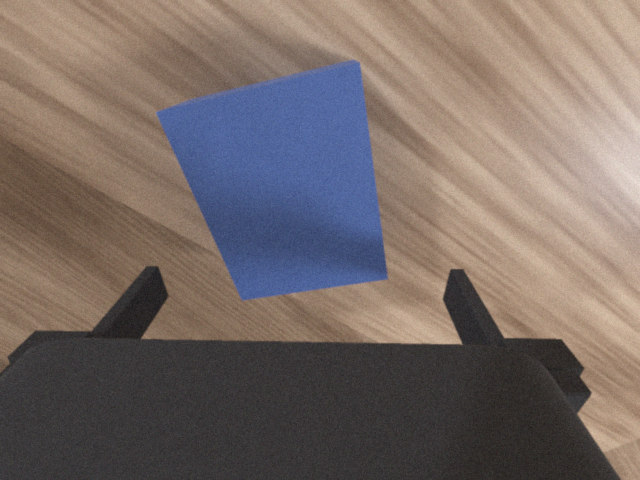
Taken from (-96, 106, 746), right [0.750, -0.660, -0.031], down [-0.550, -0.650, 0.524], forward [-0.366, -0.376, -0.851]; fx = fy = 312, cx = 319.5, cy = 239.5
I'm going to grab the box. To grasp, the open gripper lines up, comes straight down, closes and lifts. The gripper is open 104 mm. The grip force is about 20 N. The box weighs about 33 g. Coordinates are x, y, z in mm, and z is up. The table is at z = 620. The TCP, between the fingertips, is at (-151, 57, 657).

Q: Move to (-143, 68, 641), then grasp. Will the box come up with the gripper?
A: Yes.
